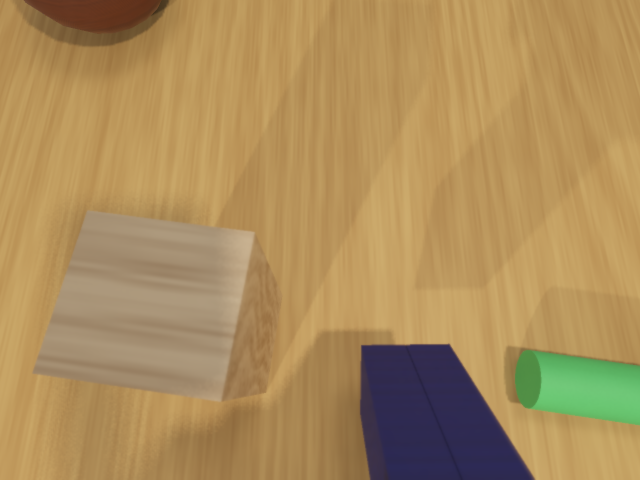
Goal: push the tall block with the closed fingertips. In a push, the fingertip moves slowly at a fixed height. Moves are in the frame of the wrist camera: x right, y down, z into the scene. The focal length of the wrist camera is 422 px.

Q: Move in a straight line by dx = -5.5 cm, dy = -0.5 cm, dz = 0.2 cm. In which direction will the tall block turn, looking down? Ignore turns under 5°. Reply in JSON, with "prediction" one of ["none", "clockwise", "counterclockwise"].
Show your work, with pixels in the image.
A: The push goes from (402, 376) to (206, 357).
In the image, it goes mostly left.
The center of mass is at (196, 322). Projected to the push's height, it's at (201, 324).
The push's line passes below the center of mass.
Pushing left, below the center of mass, turns it clockwise.
Answer: {"prediction": "clockwise"}
